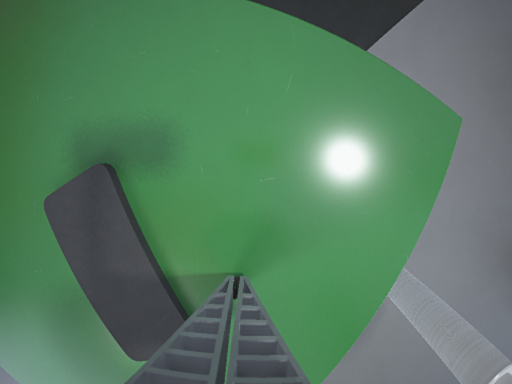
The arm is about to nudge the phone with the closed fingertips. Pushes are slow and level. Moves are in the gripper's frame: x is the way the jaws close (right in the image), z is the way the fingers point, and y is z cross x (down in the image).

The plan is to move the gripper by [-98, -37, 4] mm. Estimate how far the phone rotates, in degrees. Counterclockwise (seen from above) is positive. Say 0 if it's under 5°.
21
